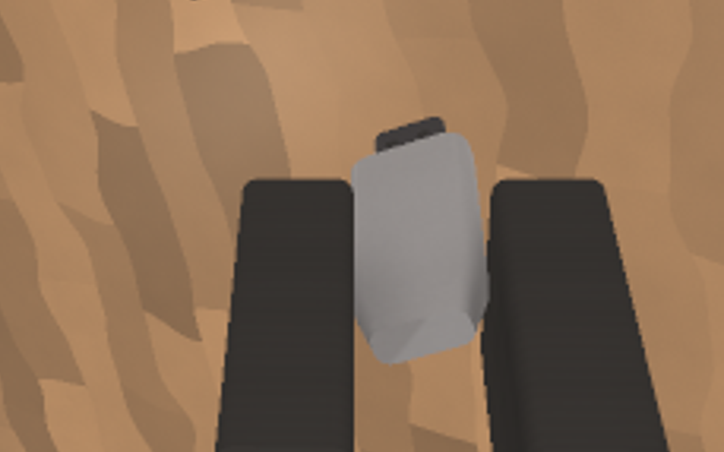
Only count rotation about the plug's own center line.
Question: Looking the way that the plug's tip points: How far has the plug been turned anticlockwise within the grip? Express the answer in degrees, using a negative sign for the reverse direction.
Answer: 20
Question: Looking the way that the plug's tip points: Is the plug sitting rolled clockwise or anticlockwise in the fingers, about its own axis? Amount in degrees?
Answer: 20° anticlockwise
